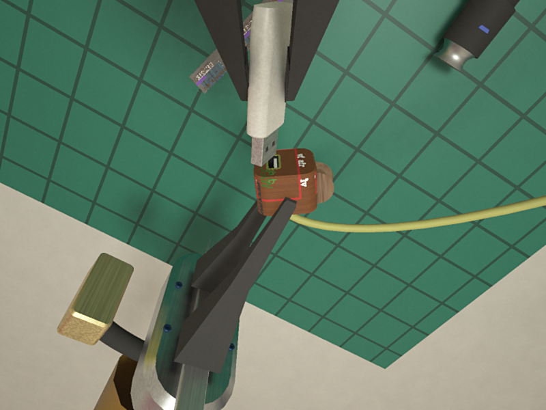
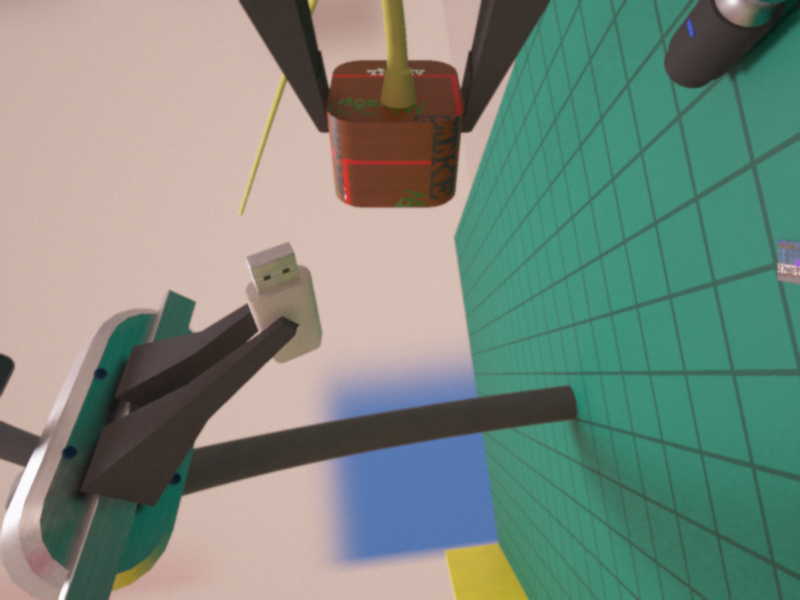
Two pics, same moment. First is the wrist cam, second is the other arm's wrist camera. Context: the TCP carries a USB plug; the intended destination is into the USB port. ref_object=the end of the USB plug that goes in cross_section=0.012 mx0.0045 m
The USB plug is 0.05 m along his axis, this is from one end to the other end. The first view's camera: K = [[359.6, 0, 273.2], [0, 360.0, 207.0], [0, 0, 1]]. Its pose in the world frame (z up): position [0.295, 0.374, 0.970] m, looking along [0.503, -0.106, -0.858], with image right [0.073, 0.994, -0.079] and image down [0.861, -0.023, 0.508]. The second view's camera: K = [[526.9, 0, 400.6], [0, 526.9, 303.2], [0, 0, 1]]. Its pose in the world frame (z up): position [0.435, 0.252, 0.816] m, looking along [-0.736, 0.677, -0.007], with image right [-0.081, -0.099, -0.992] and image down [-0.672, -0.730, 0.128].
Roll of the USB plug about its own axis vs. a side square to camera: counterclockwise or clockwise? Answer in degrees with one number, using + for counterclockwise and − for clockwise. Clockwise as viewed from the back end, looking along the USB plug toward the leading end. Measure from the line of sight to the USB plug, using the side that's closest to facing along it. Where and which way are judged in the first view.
-25
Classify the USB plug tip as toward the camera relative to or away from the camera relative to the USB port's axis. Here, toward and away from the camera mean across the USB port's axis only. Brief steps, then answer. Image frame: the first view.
The first view: leading end at [263, 158], USB port at [273, 161]
The second view: leading end at [269, 254], USB port at [398, 185]
Let g be the gap along the axis, d the offset away from the first view's camera, and s the offset to the right in the first view
s ≈ -3.9 mm
In the first view it looks 1.5 mm out along the axis: 0.88 g + 0.47 d + 0.01 s = 1.5
In the second view it looks -33.3 mm across the axis (right is positive): 1.0 d + 0.03 s = -33.3
Solving: g = 19.5 mm, d = -33.2 mm
Answer: Toward
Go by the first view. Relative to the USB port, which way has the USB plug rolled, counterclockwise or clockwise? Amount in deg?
27 degrees clockwise
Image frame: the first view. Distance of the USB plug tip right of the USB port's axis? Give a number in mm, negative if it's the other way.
-3.9
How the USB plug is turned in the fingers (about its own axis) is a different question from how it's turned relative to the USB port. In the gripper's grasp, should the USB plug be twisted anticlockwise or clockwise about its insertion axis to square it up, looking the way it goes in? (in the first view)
Anticlockwise
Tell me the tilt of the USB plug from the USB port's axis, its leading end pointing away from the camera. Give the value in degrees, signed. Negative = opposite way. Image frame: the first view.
1
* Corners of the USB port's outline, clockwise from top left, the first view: [268, 156], [278, 155], [278, 167], [268, 168]
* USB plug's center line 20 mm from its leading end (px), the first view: [267, 105]
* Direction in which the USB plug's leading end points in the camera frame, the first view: [-0.08, 0.81, 0.59]
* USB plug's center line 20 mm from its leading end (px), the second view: [282, 298]
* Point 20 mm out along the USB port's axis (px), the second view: [398, 249]
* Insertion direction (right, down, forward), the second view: [0.00, -0.68, -0.73]
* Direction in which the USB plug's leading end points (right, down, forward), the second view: [0.02, -0.56, -0.83]
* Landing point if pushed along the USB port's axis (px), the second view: [254, 192]
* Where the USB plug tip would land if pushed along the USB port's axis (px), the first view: [268, 201]
